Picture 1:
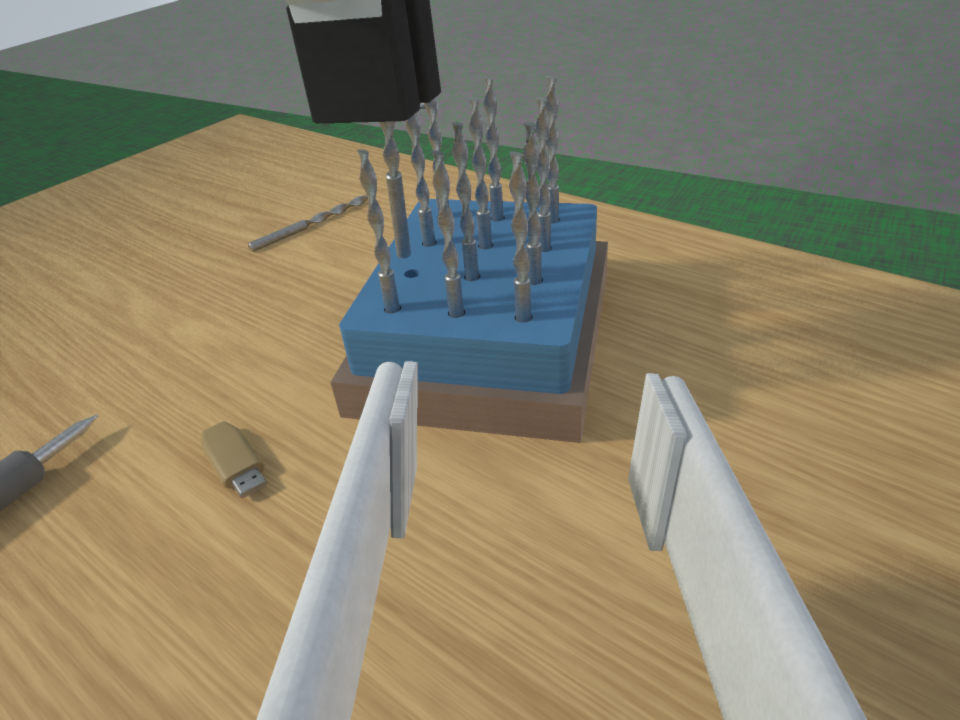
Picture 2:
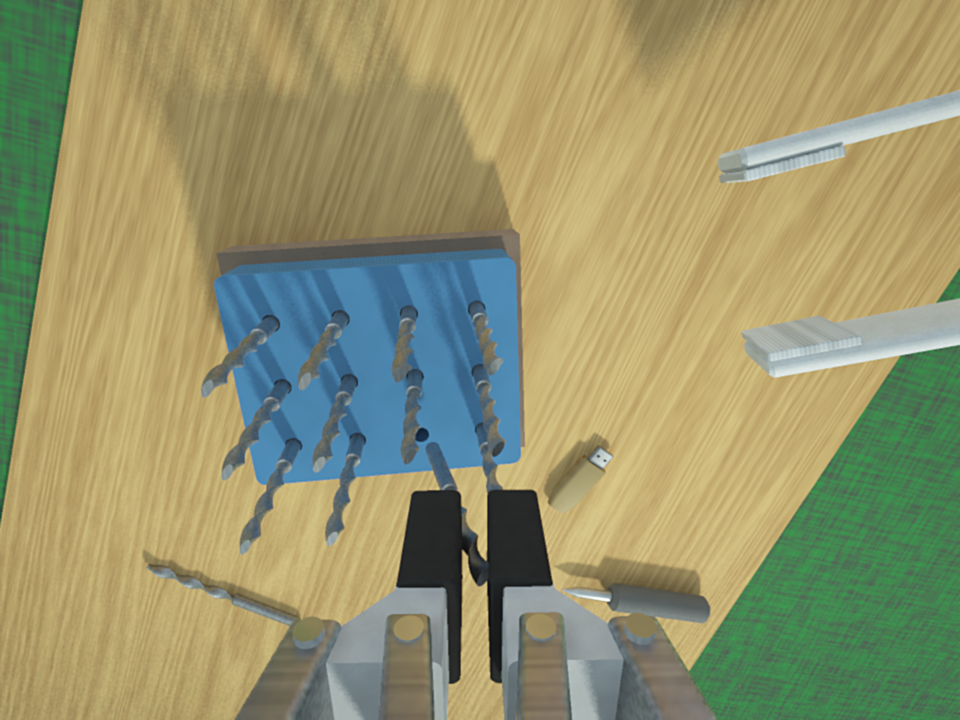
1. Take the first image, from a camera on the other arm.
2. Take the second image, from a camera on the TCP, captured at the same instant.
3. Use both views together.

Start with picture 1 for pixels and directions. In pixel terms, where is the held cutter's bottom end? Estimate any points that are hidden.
(404, 254)
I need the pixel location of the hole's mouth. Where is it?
(412, 273)
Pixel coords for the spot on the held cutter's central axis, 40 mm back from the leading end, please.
(388, 139)
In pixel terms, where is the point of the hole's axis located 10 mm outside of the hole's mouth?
(407, 246)
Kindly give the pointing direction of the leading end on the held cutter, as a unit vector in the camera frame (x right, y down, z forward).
[0.02, 0.66, 0.75]
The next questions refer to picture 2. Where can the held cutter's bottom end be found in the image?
(432, 448)
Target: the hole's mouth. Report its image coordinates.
(420, 434)
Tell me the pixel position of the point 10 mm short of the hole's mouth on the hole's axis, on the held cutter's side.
(420, 450)
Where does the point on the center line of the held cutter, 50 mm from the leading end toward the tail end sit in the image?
(467, 535)
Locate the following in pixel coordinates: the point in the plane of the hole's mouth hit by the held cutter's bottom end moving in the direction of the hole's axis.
(432, 434)
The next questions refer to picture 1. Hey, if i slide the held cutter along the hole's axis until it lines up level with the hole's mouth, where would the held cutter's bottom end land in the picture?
(408, 279)
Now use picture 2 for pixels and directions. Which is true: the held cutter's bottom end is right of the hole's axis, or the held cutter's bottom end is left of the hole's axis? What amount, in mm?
Right, 3.7 mm
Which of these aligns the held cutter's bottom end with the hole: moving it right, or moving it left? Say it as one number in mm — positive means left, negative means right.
3.7
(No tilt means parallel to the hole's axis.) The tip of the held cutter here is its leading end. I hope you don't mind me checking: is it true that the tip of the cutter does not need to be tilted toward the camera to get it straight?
No
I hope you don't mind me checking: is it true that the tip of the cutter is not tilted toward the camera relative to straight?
Yes
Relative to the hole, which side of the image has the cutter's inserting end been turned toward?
Left
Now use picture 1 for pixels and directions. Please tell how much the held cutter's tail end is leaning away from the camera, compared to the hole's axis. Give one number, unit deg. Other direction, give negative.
-10
